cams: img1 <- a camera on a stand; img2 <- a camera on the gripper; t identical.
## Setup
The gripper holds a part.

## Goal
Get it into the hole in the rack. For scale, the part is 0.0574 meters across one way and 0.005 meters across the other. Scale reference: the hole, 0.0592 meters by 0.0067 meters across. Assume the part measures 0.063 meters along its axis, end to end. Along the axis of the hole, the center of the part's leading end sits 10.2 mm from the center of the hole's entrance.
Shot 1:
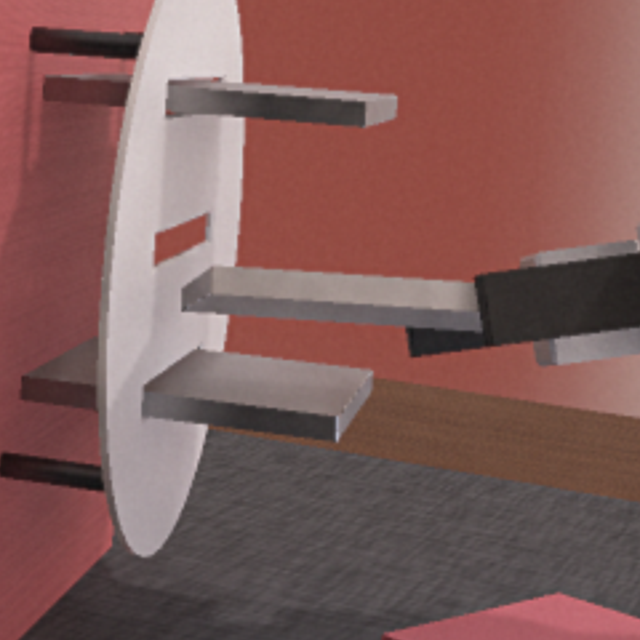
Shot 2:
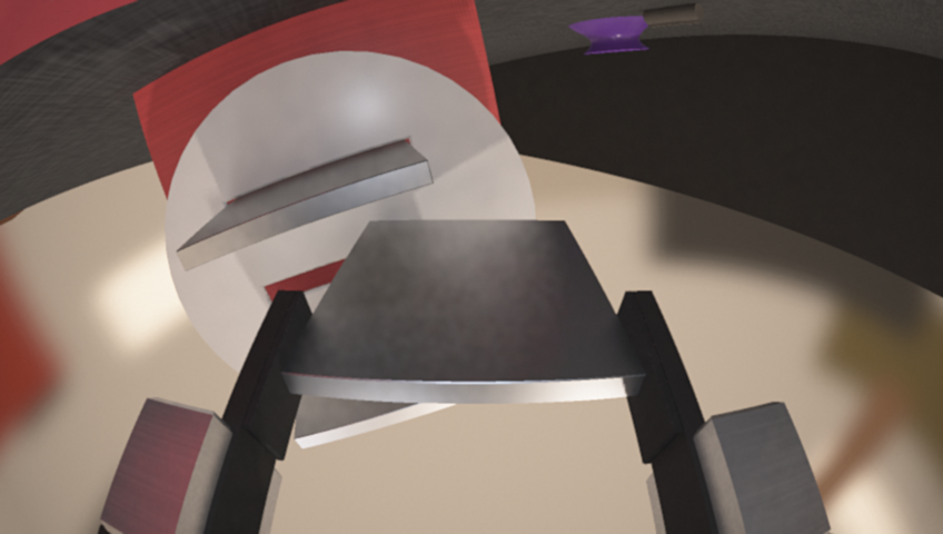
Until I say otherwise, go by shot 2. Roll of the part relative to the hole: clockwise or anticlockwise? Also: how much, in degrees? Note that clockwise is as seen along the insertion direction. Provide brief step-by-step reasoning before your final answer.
Across its leading end, its midline runs from [370, 228] to [564, 227]
Matched to the hole, that would run from [375, 245] to [563, 209]
So it's rolled about 12° clockwise
So: 12 degrees clockwise

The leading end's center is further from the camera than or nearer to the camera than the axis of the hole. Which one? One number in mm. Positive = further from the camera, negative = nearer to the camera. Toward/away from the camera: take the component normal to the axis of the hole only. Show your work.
Shot 2: leading end at [467, 227], hole at [348, 268]
Shot 1: leading end at [195, 290], hole at [185, 238]
Let g be the gap along the axis, d the offset away from shot 2's camera, and s the offset to the right in shot 2
s ≈ 38.2 mm
In shot 2 it looks -14.1 mm out along the axis: 0.41 g + 0.84 d - 0.35 s = -14.1
In shot 1 it looks 2.7 mm out along the axis: 0.98 g - 0.02 d - 0.19 s = 2.7
Solving: g = 10.0 mm, d = -5.8 mm
So: -5.8

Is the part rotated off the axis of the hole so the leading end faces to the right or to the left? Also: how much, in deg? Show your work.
Leading end at [467, 227]
50 mm back along its center line: [462, 338]
If it were straight, that would be at [540, 316]
The difference has a component of 78.7 px to the left
At about 5.6 px/mm, that's 78.7 / 5.6 = 14.1 mm
Its rear end leans asin(14.1 / 50) = 16° that way, so its leading end points to the right
So: 16 degrees right
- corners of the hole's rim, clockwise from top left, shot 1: [155, 235], [214, 212], [211, 242], [153, 269]
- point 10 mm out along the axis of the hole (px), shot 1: [233, 243]
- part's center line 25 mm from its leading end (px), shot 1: [327, 299]
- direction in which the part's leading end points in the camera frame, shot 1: [-1.00, -0.07, 0.02]
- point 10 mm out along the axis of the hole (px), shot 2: [347, 282]
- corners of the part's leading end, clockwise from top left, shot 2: [370, 220], [564, 220], [563, 235], [371, 235]
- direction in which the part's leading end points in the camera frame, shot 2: [0.00, -0.48, 0.88]
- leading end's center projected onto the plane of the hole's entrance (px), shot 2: [458, 217]
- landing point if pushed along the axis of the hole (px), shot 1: [142, 284]

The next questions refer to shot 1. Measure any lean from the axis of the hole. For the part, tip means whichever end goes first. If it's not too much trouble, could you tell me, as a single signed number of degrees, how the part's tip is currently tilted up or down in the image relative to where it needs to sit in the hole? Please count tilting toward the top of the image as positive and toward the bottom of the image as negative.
-2°

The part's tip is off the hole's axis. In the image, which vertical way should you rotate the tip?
Up
